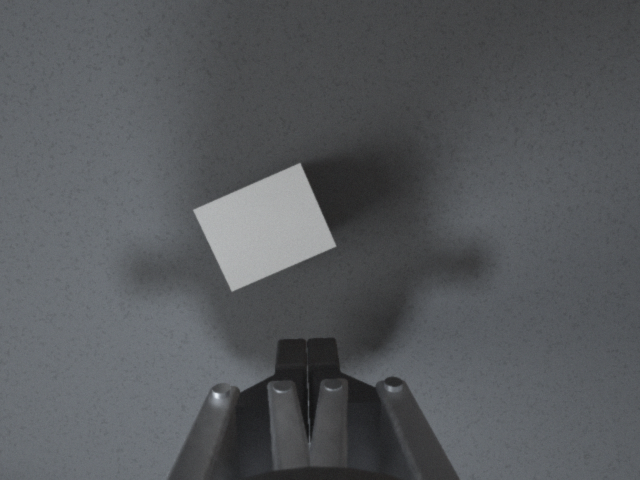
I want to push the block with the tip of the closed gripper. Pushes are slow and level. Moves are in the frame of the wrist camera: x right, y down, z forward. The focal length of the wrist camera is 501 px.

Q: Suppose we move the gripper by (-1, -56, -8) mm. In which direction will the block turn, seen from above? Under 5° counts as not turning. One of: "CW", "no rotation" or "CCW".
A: CCW
